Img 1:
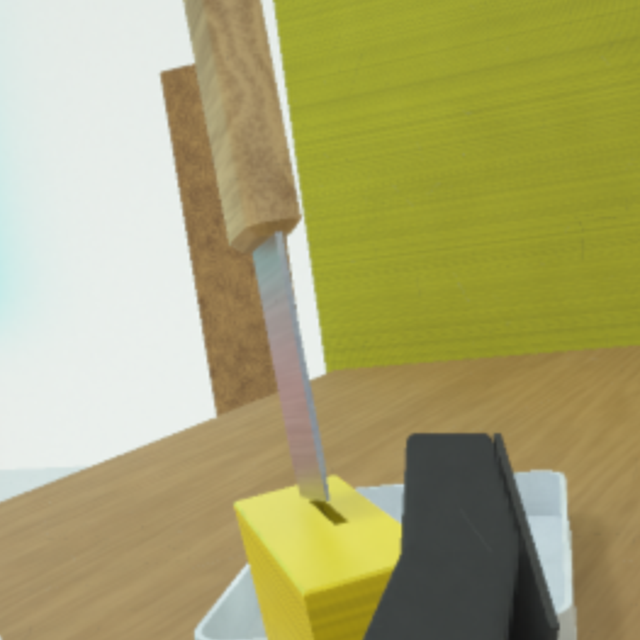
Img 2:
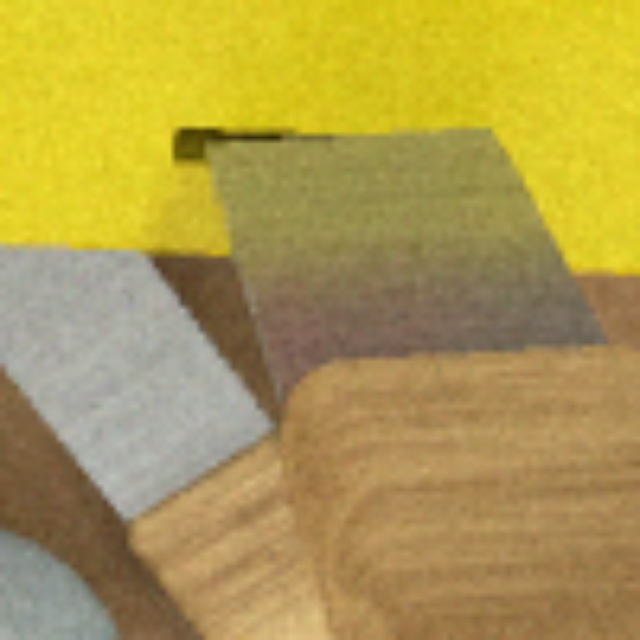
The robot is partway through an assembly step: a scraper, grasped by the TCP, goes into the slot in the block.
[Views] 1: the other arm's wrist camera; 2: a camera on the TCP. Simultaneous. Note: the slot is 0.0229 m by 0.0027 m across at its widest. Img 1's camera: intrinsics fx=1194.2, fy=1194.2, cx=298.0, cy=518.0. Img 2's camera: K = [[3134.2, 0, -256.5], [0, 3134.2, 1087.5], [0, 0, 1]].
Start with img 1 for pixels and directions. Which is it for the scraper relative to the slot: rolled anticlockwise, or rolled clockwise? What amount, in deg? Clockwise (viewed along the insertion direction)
Anticlockwise, 3 deg

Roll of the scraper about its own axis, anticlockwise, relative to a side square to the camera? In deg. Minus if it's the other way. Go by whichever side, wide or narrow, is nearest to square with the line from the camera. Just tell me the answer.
13

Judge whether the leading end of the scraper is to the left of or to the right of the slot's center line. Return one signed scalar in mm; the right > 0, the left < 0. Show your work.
Tip at [314, 499], slot at [327, 510]
Gap along the axis ≈ 2.5 mm
Pushed straight in, it lands at [317, 511]
Its miss has a component of 10.3 px to the left
Scale that way ≈ 5.32 px/mm
Offset = 10.3 / 5.32 = 1.9 mm
Answer: -1.9

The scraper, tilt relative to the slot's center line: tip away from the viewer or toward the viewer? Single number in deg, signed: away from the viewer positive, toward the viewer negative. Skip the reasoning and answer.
-9
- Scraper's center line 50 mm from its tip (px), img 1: [264, 232]
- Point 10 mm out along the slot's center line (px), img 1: [316, 459]
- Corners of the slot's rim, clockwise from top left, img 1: [308, 500], [321, 497], [349, 521], [335, 525]
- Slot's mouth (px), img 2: [325, 151]
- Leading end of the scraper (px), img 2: [347, 139]
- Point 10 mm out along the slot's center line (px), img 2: [326, 192]
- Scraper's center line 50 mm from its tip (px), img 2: [469, 431]
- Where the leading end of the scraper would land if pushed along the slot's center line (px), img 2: [346, 129]
